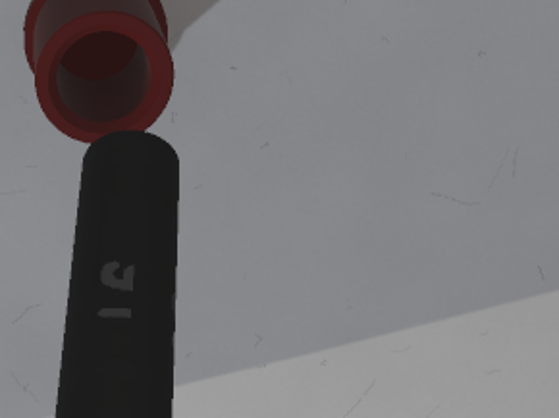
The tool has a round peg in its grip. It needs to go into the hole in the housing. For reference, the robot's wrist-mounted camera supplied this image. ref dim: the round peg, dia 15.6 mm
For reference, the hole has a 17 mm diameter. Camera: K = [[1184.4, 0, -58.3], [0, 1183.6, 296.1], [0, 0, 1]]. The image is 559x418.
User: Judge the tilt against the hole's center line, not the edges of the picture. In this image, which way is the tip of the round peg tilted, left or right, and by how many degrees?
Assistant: Right, 11 degrees
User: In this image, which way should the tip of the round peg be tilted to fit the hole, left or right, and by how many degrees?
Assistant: Left, 11 degrees
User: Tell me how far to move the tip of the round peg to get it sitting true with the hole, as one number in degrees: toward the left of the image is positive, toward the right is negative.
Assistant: 11°
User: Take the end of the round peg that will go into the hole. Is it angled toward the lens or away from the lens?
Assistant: Toward the lens
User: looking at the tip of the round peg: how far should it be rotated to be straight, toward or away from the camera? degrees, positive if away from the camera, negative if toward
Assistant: +20°
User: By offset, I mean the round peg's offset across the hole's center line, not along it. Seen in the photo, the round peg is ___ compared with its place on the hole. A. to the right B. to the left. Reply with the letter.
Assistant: A
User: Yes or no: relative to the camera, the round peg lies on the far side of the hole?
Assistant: Yes
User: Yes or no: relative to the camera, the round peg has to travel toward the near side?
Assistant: Yes
